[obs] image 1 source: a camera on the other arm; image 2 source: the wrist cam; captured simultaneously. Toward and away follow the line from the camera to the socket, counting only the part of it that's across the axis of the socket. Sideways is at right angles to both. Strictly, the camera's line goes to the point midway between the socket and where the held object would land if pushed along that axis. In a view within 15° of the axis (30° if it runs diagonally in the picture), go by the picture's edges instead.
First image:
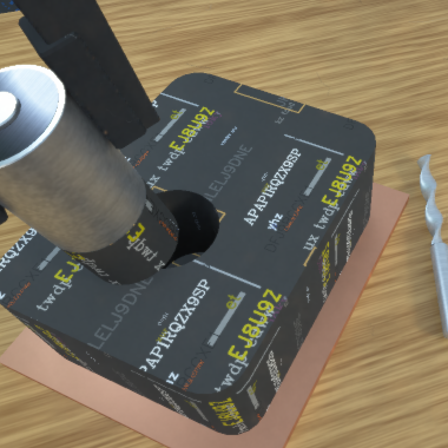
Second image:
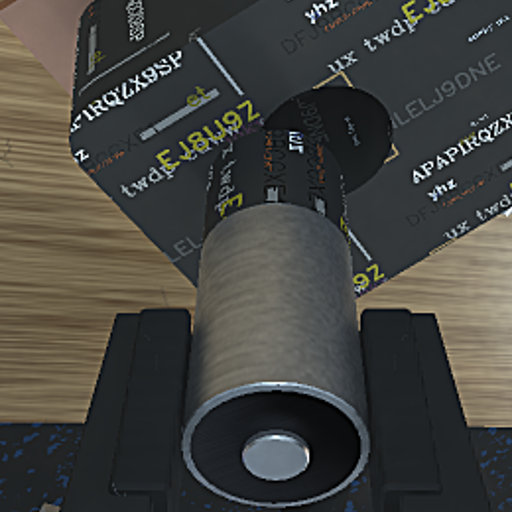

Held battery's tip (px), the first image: [134, 242]
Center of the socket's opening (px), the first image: [170, 227]
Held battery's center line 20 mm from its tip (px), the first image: [91, 202]
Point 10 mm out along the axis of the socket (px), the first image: [159, 205]
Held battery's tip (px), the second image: [275, 181]
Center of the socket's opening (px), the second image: [324, 145]
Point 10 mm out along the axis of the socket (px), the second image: [337, 180]
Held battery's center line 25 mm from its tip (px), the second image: [275, 292]
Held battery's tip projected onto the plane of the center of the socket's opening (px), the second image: [271, 165]
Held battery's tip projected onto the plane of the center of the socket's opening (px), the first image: [139, 252]
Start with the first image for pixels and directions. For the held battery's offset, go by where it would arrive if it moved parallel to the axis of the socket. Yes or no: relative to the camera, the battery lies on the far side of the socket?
No
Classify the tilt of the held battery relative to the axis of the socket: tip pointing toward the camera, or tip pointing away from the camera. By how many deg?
1° away
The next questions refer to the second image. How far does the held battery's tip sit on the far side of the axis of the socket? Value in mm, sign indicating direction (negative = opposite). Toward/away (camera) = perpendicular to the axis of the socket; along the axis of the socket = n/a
0.4
